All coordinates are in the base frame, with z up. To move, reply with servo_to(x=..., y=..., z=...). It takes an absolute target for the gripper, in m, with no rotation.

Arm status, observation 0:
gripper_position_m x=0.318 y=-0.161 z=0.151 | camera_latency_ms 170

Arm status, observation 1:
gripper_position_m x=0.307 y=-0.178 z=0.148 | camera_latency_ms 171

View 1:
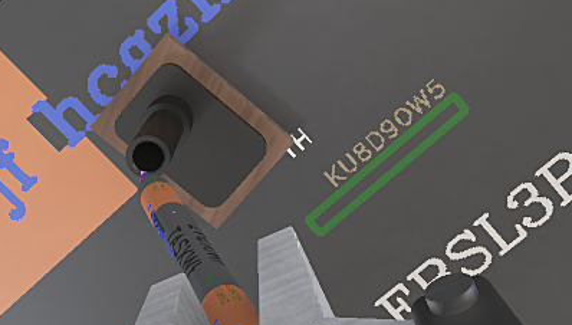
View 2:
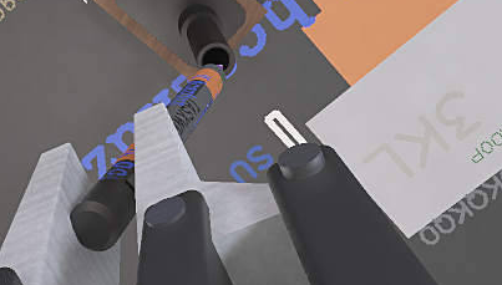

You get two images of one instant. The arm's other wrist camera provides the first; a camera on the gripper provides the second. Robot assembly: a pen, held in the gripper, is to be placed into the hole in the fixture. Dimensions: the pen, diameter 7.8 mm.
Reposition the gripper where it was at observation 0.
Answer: servo_to(x=0.318, y=-0.161, z=0.151)
